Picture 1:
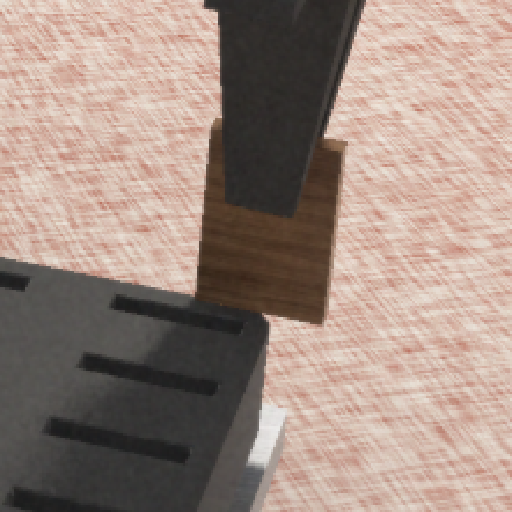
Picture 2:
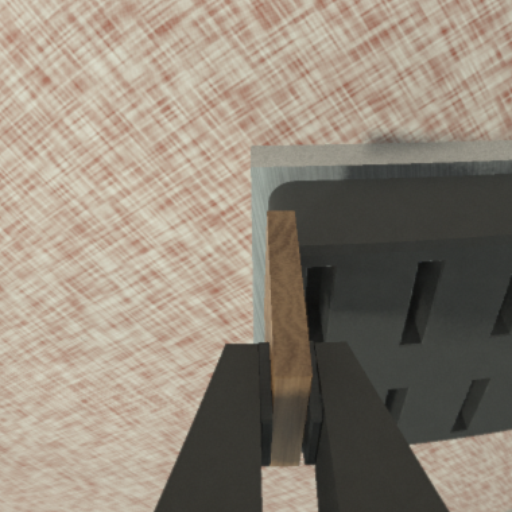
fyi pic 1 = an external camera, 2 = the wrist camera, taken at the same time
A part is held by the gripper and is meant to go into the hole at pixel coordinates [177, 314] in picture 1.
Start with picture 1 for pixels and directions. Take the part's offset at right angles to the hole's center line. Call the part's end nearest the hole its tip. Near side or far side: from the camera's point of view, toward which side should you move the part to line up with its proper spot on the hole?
Near side
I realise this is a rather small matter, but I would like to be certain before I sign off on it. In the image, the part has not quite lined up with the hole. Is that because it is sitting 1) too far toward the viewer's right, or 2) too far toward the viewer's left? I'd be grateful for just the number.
1
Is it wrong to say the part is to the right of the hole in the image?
No
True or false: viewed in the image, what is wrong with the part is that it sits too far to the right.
True
